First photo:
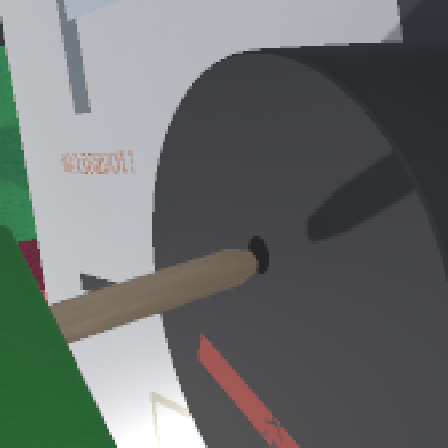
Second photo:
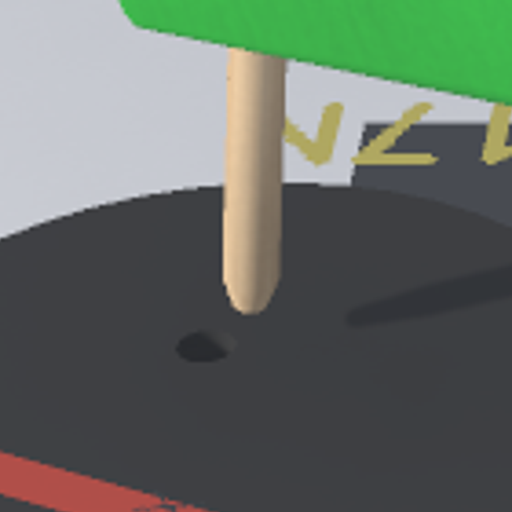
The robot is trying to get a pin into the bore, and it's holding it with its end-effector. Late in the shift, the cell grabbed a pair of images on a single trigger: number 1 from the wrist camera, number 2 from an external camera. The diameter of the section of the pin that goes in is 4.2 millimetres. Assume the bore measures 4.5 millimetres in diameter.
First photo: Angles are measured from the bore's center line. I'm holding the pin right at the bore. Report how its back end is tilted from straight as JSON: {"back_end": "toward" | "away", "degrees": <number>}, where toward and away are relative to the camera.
{"back_end": "toward", "degrees": 7.3}
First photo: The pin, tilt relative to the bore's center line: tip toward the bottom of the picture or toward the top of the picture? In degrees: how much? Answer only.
4.5° up
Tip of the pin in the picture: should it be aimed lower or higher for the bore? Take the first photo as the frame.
lower
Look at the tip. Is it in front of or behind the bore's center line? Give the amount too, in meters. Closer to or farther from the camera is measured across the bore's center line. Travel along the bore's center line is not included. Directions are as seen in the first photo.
0.0037 m in front
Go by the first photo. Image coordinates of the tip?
[249, 262]
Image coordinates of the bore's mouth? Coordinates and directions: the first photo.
[258, 254]
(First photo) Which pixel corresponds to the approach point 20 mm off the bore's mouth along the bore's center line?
[106, 287]
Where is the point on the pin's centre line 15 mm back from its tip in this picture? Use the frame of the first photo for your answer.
[142, 296]
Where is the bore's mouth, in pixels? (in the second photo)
[205, 346]
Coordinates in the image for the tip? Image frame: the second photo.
[250, 302]
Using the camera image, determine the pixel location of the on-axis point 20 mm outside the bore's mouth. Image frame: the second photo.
[174, 119]
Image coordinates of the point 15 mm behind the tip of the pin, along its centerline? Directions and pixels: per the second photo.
[254, 138]
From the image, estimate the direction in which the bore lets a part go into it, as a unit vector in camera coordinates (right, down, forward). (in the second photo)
[0.03, 0.82, 0.58]
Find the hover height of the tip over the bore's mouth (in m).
0.0038
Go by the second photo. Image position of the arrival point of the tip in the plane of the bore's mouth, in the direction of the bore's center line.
[255, 344]
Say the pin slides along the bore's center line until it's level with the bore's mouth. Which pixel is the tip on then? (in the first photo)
[276, 256]
